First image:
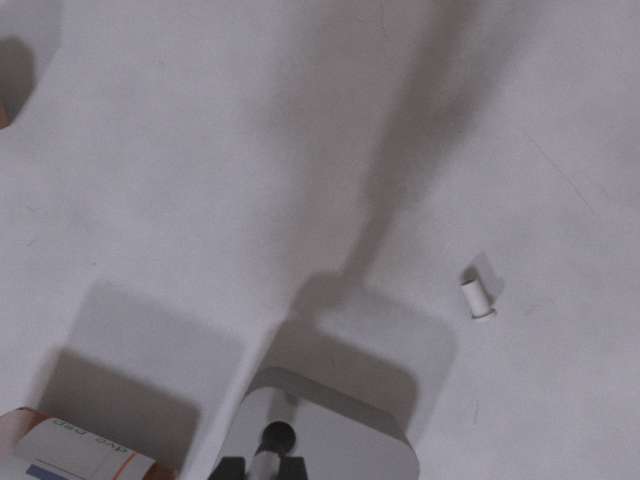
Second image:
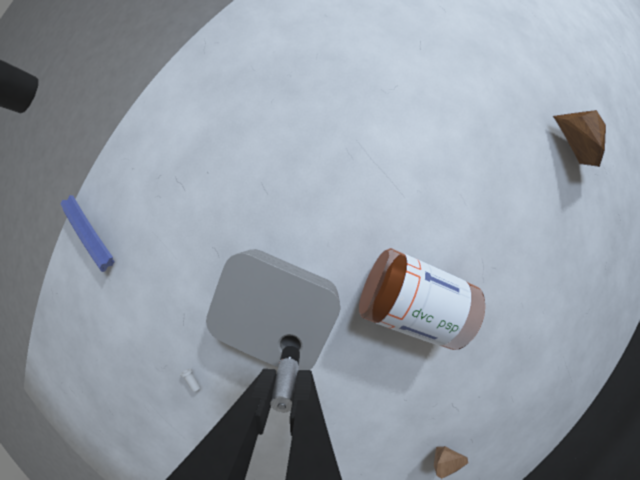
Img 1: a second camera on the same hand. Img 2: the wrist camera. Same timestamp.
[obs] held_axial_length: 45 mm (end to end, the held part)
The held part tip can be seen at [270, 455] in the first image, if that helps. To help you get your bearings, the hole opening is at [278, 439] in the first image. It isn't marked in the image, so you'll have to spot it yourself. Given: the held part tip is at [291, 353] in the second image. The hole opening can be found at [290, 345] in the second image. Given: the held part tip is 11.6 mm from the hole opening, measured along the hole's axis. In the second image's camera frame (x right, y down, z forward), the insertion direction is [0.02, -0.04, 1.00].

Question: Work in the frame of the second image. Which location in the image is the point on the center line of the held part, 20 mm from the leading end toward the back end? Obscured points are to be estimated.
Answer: [287, 373]

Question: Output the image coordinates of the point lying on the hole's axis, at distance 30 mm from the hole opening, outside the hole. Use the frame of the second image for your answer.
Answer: [283, 368]

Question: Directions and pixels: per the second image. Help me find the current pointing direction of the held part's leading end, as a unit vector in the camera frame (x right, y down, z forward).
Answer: [0.00, -0.16, 0.99]

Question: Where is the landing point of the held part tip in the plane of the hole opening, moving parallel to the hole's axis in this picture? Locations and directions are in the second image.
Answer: [293, 345]

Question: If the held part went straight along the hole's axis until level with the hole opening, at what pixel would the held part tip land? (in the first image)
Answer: [273, 441]

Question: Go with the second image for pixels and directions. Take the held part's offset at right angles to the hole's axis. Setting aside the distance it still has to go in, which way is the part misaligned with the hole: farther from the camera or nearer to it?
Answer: Nearer

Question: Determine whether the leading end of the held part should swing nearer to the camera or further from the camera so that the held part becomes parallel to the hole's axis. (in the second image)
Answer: further

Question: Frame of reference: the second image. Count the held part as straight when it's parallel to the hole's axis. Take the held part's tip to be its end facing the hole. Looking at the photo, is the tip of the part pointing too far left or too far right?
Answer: It's pointing too far left.

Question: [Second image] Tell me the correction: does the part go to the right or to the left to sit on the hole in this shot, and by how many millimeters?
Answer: To the left, 1.7 millimeters

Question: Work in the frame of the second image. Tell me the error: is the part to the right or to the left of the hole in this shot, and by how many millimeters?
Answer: To the right, 1.7 millimeters

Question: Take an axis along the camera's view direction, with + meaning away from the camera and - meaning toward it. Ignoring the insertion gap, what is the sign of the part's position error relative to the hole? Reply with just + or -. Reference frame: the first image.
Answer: +

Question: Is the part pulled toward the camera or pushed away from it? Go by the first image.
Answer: pushed
